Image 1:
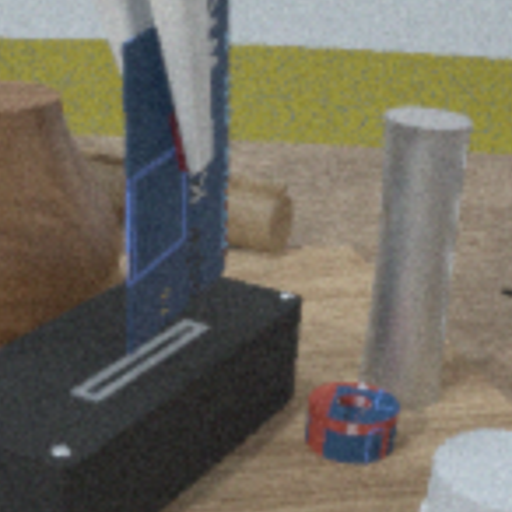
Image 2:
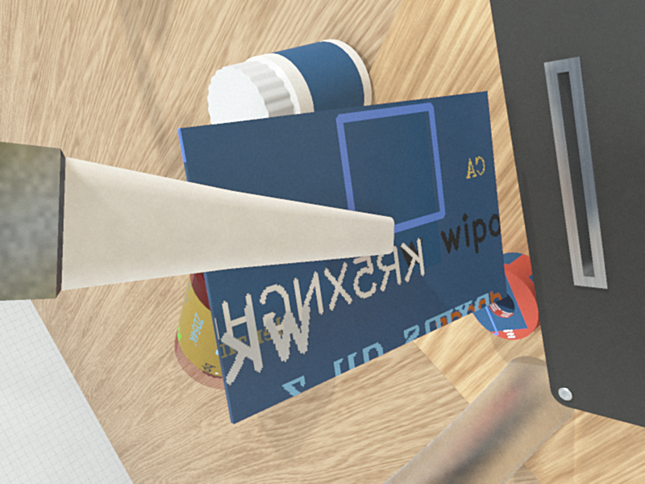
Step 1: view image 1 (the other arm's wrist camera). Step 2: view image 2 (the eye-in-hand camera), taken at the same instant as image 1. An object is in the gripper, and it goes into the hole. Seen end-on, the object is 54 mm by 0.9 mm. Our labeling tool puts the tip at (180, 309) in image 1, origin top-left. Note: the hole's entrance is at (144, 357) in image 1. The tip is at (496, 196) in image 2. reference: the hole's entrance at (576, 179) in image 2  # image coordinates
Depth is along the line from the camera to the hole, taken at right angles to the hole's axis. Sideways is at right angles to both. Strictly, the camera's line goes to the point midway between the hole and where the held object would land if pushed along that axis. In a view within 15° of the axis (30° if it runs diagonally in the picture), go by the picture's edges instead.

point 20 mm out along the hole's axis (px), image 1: (146, 294)
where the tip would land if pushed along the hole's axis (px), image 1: (177, 370)
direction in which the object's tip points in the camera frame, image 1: [0.08, 0.86, 0.50]
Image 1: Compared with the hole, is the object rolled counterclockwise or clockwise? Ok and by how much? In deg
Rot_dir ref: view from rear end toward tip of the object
1° counterclockwise
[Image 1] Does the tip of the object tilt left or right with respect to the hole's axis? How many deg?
2° right
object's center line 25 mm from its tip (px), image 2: (433, 215)
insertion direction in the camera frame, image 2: [0.71, -0.36, 0.60]
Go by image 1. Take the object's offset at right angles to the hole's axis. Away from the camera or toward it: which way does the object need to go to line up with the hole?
away
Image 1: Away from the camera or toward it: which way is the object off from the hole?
toward
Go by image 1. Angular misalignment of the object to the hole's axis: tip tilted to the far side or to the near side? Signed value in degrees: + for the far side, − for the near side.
9
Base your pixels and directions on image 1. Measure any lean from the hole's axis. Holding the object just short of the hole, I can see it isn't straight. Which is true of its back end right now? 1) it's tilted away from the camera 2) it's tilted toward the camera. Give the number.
2
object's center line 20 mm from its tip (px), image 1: (181, 246)
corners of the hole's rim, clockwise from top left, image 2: (556, 73), (568, 71), (594, 277), (583, 276)
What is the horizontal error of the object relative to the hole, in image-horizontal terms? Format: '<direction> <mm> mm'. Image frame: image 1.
right 10 mm
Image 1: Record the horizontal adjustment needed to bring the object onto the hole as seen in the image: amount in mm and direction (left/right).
10 mm left
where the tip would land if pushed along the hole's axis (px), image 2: (533, 174)
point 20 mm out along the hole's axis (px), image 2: (539, 204)
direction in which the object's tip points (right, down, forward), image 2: [0.77, -0.22, 0.60]
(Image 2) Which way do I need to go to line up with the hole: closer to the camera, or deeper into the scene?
Closer to the camera.
